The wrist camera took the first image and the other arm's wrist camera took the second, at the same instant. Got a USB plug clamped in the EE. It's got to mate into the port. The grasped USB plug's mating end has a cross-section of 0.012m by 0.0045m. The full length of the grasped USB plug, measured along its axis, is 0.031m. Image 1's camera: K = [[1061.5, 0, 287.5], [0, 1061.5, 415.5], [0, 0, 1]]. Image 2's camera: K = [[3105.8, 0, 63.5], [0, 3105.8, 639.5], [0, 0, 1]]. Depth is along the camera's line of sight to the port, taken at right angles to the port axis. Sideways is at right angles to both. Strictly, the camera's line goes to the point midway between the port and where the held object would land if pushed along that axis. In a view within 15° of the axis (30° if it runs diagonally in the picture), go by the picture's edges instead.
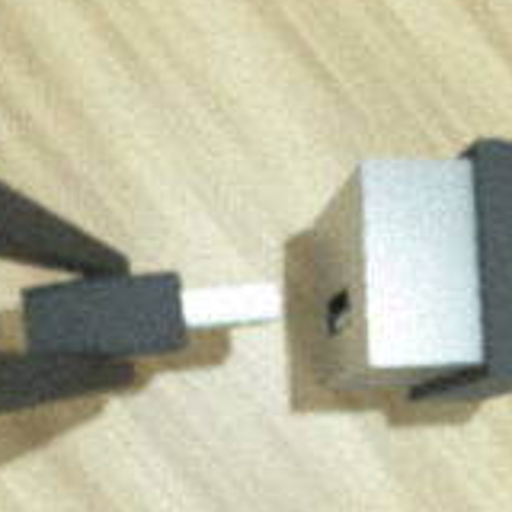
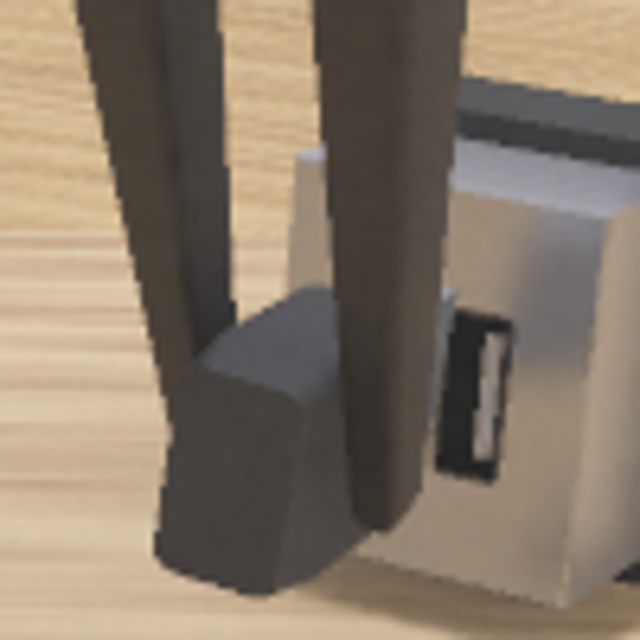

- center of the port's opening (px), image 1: (338, 312)
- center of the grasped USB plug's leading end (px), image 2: (415, 360)
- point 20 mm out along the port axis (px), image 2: (347, 462)
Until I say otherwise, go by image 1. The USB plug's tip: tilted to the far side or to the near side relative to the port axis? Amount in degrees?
0°
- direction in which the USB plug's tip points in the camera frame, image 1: [0.98, -0.11, 0.17]
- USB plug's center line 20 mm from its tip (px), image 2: (300, 435)
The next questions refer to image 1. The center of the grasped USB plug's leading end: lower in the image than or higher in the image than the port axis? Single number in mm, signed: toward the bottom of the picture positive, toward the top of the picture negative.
-1
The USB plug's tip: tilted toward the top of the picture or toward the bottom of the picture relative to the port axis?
up
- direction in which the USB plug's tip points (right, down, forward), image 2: [0.47, -0.32, 0.82]
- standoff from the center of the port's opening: 10 mm
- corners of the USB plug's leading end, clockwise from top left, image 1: (262, 292), (276, 283), (280, 318), (265, 325)
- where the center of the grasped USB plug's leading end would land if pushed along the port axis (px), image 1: (347, 304)
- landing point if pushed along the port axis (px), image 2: (477, 329)
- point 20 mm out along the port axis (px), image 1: (193, 313)
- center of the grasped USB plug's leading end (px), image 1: (271, 305)
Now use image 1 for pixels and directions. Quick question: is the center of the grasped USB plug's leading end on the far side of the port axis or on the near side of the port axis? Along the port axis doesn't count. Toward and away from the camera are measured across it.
near side
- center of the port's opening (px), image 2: (472, 396)
